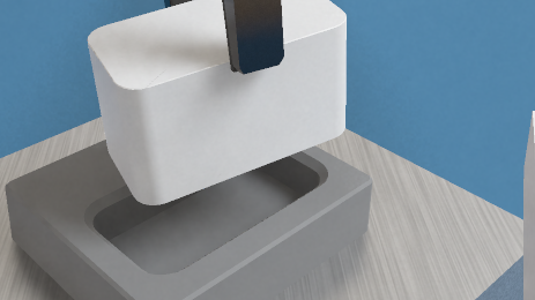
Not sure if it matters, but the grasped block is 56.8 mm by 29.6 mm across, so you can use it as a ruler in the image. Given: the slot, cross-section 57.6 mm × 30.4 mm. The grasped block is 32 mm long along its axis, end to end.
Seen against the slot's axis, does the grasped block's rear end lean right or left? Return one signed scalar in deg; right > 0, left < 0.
-4
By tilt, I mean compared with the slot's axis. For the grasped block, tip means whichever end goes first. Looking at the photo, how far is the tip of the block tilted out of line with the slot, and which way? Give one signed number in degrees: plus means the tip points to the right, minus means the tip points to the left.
4°
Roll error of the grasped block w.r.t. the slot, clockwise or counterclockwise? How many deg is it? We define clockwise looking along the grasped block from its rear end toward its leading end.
17° clockwise
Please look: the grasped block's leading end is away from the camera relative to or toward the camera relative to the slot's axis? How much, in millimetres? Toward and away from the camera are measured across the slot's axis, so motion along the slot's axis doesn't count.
3.4 mm away
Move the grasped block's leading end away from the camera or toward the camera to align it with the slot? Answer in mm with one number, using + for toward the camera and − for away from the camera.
3.4
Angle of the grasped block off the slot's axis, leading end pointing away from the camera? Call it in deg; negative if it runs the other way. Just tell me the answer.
6
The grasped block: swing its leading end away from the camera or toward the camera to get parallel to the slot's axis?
Toward
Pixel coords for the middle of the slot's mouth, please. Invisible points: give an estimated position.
(211, 192)
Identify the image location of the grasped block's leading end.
(227, 136)
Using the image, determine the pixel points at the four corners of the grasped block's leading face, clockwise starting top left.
(101, 141), (295, 75), (354, 131), (142, 212)
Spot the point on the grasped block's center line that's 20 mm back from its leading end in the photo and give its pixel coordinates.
(222, 70)
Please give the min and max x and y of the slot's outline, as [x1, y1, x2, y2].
[82, 128, 330, 276]
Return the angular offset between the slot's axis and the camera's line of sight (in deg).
53
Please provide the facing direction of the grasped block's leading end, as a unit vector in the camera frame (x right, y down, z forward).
[0.04, 0.86, 0.51]
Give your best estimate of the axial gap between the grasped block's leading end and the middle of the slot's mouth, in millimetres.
14.7
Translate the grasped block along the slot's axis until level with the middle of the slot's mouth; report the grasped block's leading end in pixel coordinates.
(227, 184)
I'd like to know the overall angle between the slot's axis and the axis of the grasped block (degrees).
7
